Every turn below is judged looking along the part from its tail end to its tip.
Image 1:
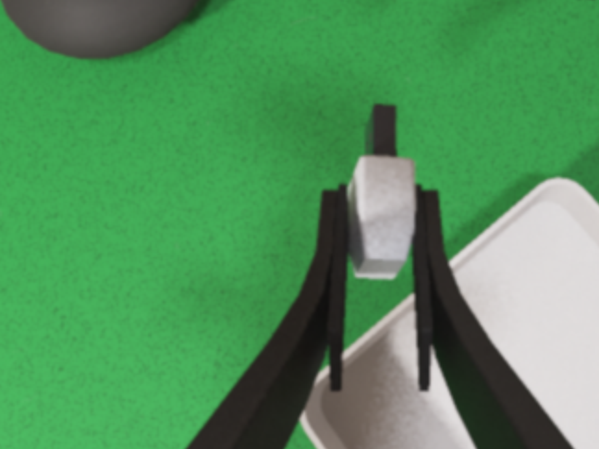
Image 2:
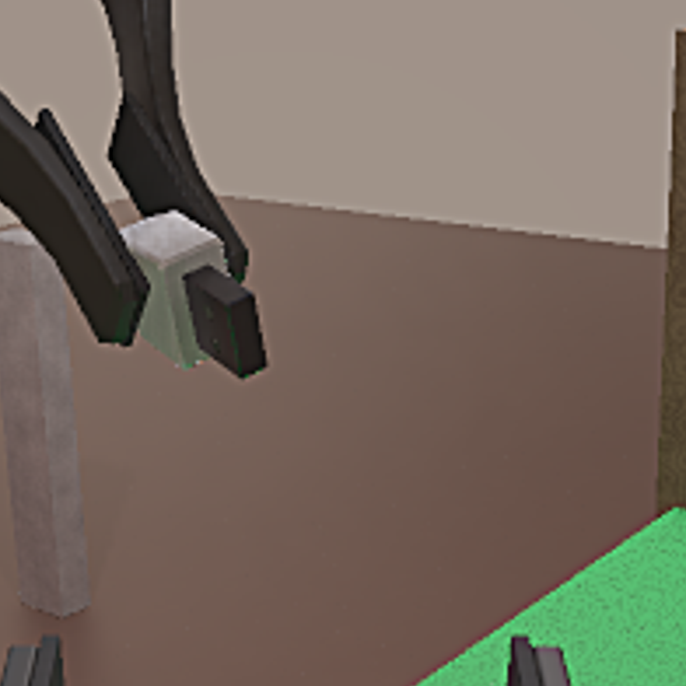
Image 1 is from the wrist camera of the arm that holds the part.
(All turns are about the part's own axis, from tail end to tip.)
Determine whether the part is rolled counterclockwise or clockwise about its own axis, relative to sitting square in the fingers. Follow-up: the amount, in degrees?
Clockwise, 10°
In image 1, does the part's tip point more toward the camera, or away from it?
Away
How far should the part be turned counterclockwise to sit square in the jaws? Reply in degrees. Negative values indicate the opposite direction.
10
